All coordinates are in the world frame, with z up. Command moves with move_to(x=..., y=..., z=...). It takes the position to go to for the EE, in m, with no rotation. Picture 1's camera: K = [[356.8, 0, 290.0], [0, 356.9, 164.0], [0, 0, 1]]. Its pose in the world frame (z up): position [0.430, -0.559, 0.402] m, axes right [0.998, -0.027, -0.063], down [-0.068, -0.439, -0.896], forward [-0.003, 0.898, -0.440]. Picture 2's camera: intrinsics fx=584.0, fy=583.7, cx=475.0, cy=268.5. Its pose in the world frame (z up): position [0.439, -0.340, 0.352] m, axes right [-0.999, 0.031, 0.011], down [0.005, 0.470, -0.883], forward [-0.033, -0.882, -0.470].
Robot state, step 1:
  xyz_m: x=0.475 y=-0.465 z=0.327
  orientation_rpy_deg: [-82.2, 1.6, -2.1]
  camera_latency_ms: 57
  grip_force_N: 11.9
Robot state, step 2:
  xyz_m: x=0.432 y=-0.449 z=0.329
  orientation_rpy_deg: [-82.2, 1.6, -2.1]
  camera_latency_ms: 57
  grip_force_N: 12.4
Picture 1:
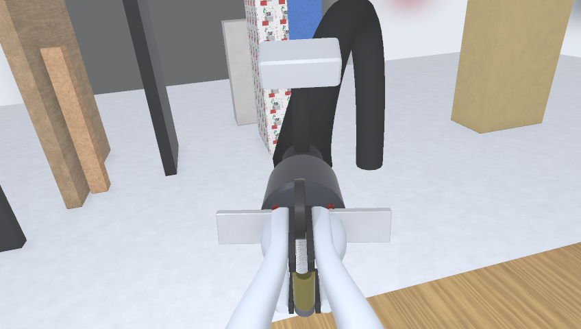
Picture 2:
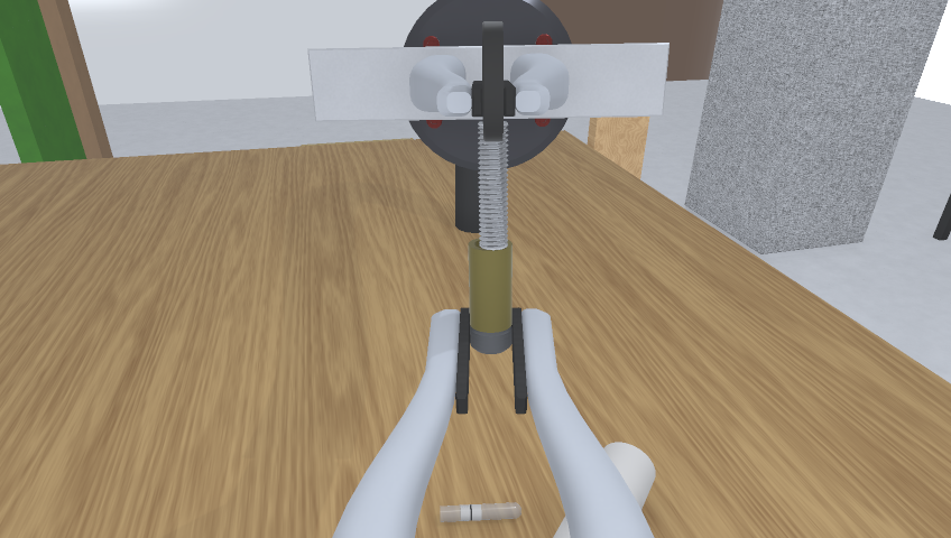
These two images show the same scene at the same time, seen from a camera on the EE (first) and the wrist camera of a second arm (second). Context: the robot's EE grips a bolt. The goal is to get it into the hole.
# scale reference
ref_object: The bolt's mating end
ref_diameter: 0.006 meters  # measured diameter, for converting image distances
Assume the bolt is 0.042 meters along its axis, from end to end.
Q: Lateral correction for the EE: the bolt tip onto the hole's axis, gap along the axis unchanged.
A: move_to(x=0.433, y=-0.451, z=0.329)
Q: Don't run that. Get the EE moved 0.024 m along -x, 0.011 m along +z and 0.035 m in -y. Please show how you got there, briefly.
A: Now at x=0.432 y=-0.449 z=0.329
Move by x=-0.024 y=-0.035 z=0.011
x: 0.432 - 0.024 = 0.408
y: -0.449 - 0.035 = -0.484
z: 0.329 + 0.011 = 0.340
So: move_to(x=0.408, y=-0.484, z=0.340)
